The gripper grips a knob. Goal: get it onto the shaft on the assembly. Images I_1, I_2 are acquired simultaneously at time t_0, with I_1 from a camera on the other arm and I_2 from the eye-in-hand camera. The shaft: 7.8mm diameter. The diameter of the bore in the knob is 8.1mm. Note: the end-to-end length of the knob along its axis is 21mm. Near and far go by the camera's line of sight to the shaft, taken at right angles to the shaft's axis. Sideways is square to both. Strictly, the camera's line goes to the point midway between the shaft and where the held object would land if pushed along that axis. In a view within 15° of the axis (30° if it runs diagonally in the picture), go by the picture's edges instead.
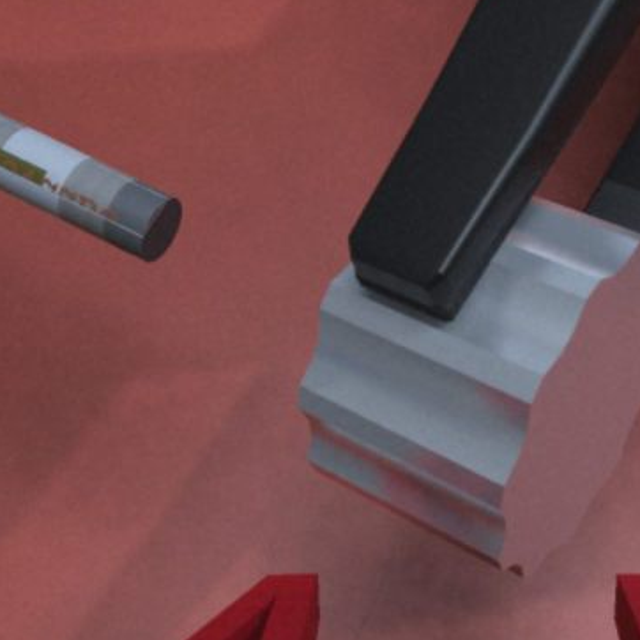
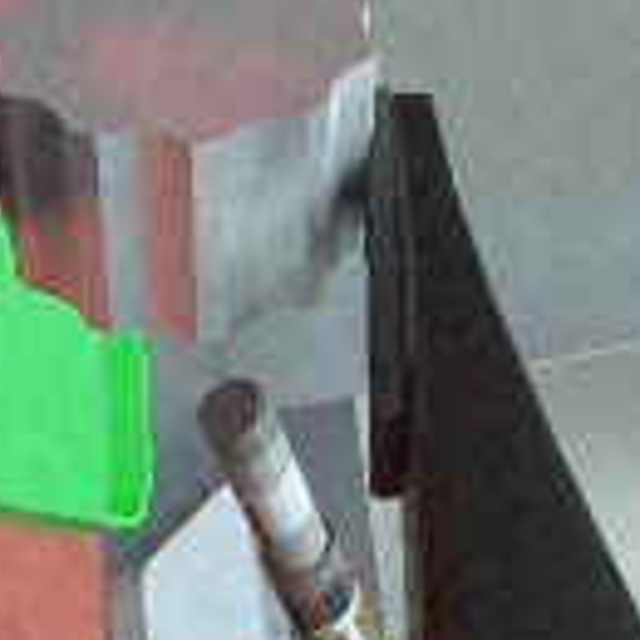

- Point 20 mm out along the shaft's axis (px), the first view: (319, 307)
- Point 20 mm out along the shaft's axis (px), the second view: (175, 286)
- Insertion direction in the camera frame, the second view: [0.22, 0.79, 0.57]
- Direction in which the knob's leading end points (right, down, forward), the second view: [-0.05, 0.85, 0.53]
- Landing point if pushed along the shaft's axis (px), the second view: (273, 404)
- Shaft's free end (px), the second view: (232, 407)
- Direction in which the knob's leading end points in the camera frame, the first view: [-0.83, -0.37, 0.42]
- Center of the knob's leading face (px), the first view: (406, 329)
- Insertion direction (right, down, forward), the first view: [-0.89, -0.43, 0.15]
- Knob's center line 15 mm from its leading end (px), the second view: (183, 81)

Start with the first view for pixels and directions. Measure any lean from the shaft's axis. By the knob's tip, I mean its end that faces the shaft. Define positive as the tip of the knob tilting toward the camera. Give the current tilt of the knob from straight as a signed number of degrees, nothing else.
-16
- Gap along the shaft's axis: 30 mm

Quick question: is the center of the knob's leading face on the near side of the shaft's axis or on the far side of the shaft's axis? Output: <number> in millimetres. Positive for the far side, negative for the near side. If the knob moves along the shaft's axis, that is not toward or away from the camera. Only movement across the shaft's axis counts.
-4

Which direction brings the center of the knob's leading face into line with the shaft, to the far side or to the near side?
Far side
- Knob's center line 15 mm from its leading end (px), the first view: (533, 385)
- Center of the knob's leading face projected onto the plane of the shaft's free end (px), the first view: (154, 206)
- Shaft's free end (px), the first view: (162, 230)
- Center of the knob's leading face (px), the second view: (188, 208)
